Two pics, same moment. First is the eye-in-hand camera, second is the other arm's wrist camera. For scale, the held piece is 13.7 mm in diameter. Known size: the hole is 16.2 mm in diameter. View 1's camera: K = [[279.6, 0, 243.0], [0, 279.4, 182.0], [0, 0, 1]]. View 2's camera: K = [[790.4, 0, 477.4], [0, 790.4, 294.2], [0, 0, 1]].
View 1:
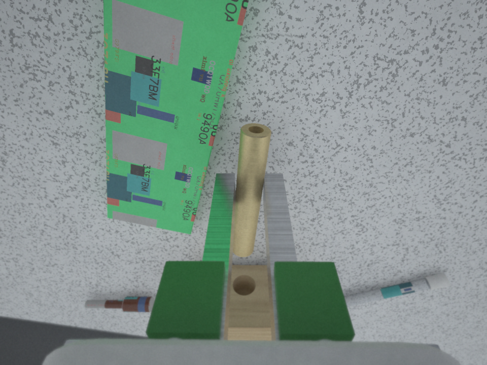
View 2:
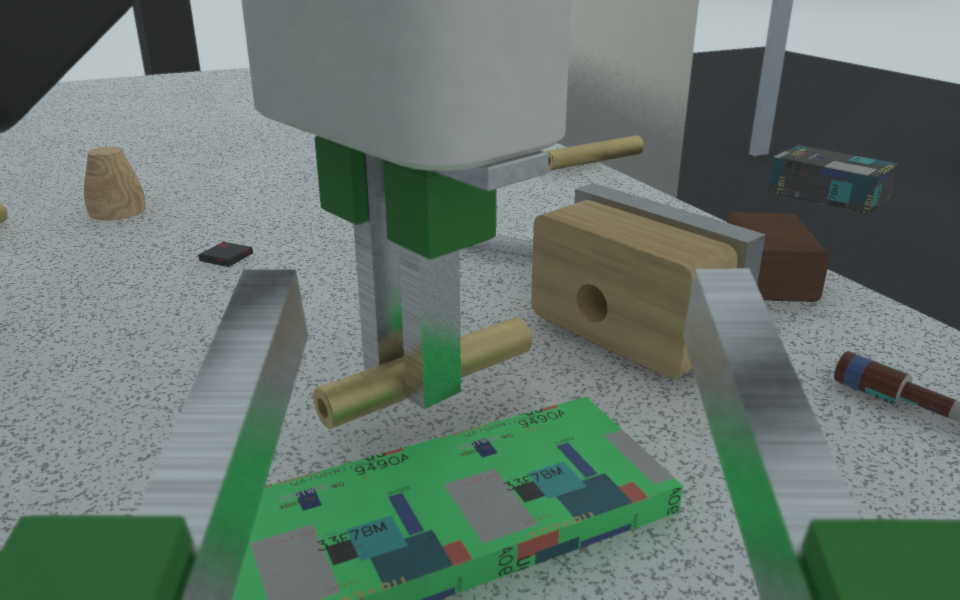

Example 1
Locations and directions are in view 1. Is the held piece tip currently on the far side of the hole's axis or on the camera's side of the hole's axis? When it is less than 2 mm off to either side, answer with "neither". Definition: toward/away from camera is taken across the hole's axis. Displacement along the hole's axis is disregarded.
neither

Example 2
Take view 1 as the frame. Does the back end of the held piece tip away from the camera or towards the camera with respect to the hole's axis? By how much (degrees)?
0°

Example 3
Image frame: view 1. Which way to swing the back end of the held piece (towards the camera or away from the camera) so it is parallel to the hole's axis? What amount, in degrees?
0°

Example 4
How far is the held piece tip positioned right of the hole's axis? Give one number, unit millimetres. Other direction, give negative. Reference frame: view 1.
-0.5

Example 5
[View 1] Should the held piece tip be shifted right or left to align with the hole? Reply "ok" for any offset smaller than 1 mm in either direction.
ok

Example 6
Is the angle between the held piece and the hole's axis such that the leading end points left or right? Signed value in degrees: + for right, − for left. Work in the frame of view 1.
-5
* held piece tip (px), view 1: [242, 247]
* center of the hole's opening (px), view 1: [244, 284]
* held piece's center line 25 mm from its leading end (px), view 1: [245, 219]
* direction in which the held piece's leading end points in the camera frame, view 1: [-0.08, 0.79, 0.61]
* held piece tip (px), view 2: [520, 334]
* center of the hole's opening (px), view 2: [591, 303]
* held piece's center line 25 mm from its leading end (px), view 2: [465, 355]
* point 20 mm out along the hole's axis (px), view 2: [557, 319]
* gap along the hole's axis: 40.8 mm
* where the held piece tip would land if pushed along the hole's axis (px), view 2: [592, 301]
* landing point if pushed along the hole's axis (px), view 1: [243, 286]
